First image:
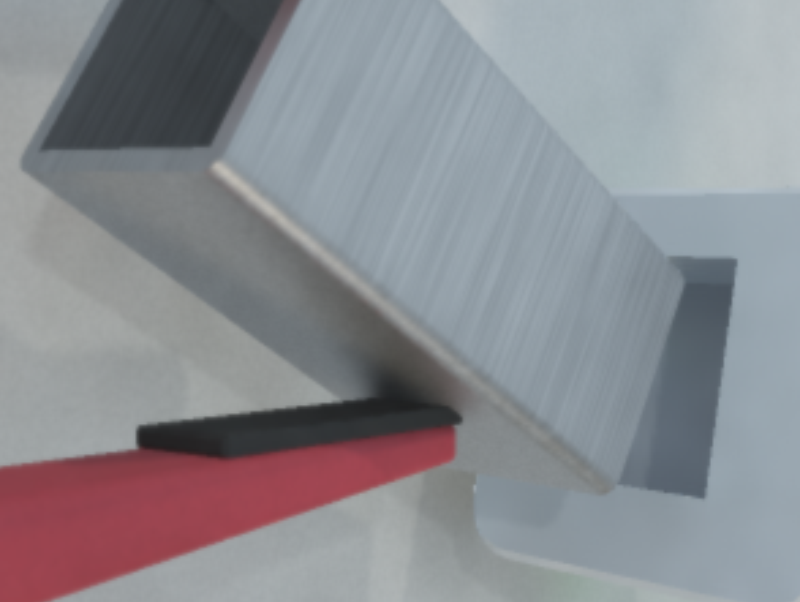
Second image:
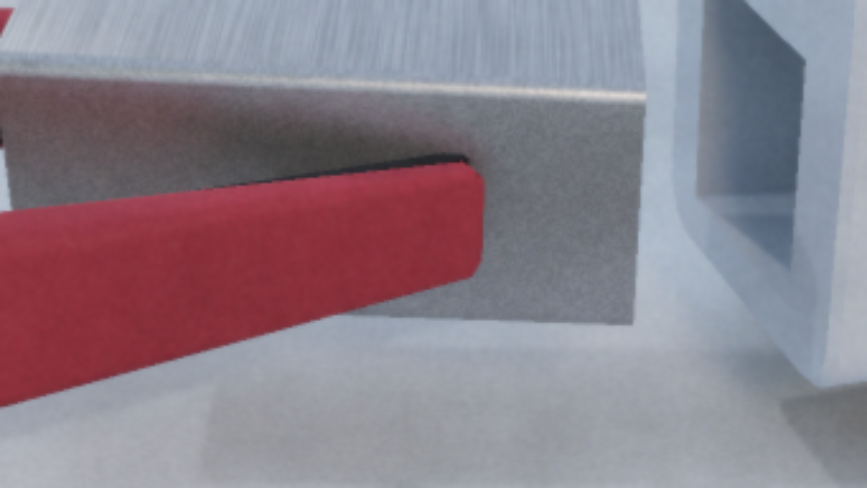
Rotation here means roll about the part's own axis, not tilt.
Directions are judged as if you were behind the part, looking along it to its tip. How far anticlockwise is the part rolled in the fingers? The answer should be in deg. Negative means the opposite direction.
-3
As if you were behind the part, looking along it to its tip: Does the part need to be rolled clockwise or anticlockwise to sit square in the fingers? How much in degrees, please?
anticlockwise, 3°
